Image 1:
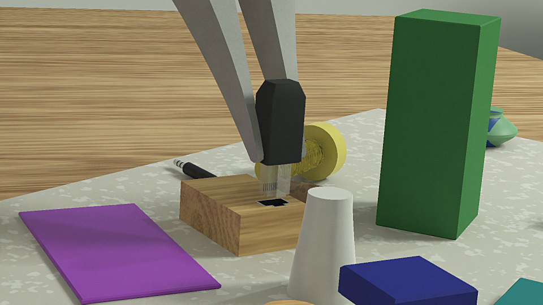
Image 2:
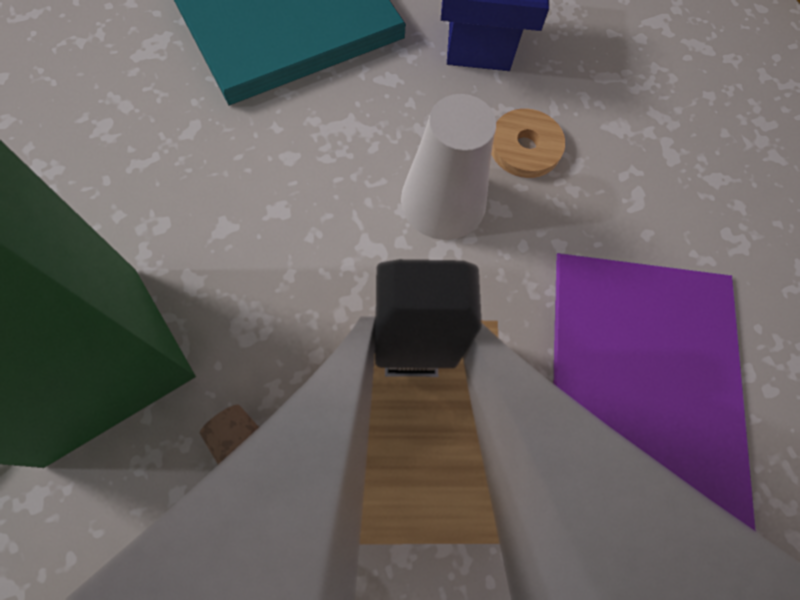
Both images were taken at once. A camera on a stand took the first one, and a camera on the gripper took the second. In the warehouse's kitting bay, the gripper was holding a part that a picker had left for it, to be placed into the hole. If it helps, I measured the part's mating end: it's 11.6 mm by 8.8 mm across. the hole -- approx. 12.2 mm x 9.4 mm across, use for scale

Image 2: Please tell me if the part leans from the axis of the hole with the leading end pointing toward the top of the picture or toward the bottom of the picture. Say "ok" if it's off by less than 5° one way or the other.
ok
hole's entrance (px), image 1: [273, 202]
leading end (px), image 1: [274, 193]
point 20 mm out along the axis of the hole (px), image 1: [276, 158]
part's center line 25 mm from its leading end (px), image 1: [278, 138]
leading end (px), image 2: [411, 356]
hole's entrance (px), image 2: [411, 360]
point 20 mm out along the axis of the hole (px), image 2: [417, 339]
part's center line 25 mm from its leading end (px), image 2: [419, 327]
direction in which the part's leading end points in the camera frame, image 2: [-0.05, 0.34, 0.94]
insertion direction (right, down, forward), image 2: [-0.05, 0.33, 0.94]
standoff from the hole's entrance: 0.0038 m
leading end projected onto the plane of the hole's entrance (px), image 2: [410, 360]
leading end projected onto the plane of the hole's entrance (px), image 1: [273, 202]
